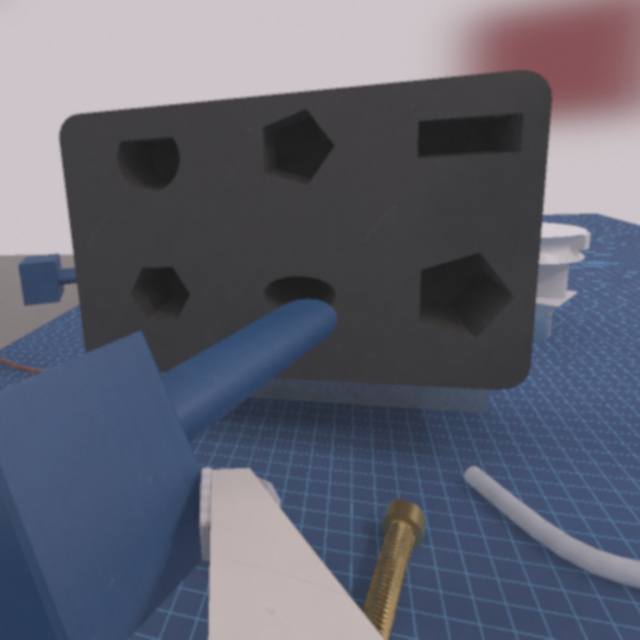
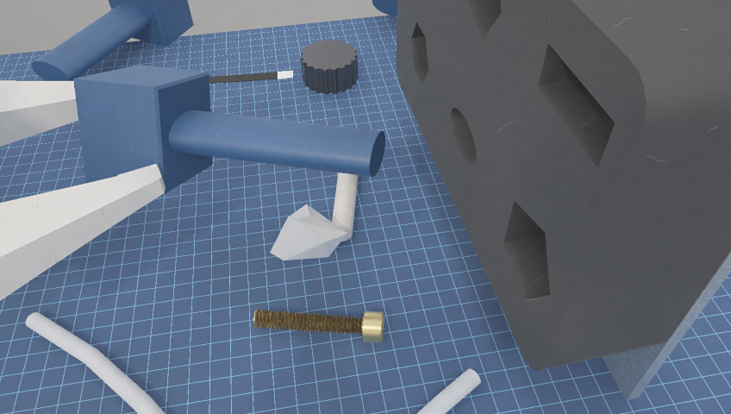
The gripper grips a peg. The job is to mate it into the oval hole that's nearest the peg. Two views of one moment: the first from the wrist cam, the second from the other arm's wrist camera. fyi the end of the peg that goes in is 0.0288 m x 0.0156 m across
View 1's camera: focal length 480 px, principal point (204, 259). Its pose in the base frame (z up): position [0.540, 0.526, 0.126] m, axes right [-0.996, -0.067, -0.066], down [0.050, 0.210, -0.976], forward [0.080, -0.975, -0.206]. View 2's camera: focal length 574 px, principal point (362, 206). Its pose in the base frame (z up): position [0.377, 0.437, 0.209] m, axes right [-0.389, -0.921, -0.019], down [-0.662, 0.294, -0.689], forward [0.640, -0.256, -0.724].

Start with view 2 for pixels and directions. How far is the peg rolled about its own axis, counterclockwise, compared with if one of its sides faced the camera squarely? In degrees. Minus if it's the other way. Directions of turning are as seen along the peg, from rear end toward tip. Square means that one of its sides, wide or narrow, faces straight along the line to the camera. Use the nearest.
-16
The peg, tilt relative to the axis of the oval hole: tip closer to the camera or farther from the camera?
closer
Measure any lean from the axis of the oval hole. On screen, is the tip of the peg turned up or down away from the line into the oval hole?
down
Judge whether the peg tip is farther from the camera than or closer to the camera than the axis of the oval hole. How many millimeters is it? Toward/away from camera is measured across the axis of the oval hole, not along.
1.8 mm closer
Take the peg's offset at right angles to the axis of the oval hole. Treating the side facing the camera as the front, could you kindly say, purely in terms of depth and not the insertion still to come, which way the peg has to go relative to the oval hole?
Toward the back
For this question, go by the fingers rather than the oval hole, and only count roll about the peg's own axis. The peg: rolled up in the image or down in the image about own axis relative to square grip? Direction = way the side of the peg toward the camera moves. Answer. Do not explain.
up
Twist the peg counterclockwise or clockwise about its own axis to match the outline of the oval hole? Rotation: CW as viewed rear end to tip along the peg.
clockwise
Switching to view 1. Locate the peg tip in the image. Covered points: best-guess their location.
(299, 324)
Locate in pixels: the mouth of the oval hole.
(298, 295)
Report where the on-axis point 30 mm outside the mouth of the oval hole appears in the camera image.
(292, 320)
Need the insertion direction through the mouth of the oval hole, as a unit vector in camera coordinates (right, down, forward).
[0.25, -0.22, 0.94]
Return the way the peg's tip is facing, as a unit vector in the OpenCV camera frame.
[0.64, -0.22, 0.74]
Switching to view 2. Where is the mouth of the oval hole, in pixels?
(463, 135)
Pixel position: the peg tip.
(377, 153)
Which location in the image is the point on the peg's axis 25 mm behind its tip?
(312, 145)
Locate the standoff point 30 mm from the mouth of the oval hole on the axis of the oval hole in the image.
(385, 148)
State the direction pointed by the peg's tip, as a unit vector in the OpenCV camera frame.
[0.97, 0.13, -0.19]
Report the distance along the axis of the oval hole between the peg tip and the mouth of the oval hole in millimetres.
33.6 mm
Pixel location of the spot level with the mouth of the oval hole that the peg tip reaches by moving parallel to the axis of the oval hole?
(465, 139)
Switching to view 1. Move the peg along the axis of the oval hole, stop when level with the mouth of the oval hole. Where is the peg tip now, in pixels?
(304, 295)
